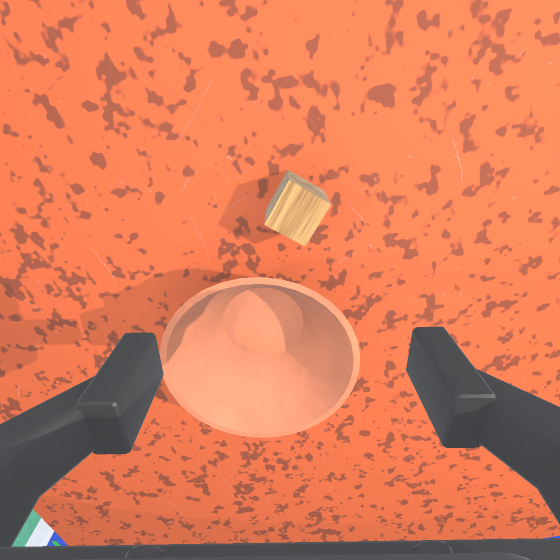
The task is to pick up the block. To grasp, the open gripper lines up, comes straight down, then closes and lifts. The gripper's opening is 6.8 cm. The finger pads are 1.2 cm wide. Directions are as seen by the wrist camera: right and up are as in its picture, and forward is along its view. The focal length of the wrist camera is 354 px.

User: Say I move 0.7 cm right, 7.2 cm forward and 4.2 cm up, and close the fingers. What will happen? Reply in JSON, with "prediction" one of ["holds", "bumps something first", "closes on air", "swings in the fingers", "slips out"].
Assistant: {"prediction": "closes on air"}

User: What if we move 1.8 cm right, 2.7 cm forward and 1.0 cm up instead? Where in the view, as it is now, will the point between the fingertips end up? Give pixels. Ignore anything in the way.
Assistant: [335, 308]

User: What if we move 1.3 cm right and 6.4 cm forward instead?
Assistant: [310, 323]

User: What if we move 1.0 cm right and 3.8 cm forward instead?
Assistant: [307, 331]

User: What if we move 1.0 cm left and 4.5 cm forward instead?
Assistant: [258, 328]

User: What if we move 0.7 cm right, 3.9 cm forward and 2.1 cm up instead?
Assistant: [301, 276]

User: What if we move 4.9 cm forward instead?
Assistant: [282, 328]

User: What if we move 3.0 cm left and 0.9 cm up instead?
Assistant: [174, 319]

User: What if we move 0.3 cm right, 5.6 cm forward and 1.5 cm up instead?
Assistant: [290, 292]
